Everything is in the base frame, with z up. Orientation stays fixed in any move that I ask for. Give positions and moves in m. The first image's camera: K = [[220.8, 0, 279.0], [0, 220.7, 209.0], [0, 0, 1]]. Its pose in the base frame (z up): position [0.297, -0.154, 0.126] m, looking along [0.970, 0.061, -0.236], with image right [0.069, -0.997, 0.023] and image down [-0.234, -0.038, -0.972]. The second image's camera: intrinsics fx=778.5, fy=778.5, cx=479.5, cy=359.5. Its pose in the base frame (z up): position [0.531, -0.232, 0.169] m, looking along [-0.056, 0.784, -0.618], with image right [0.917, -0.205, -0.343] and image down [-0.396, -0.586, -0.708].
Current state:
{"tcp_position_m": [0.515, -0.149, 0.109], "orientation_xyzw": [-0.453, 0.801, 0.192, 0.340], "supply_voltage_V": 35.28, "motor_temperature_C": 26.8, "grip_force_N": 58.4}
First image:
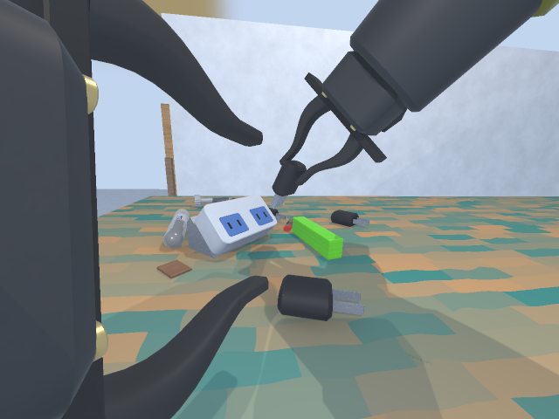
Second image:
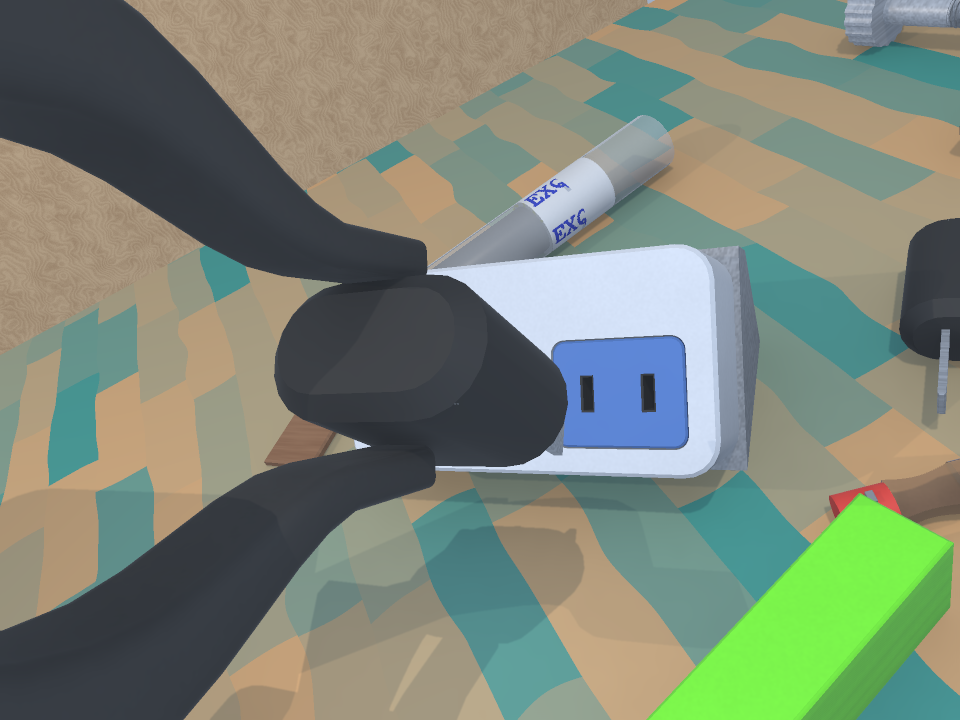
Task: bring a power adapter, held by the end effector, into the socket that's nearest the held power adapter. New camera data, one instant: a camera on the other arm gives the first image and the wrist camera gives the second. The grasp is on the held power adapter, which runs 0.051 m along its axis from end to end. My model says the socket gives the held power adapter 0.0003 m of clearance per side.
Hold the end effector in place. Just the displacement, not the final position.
[0.000, 0.000, 0.000]
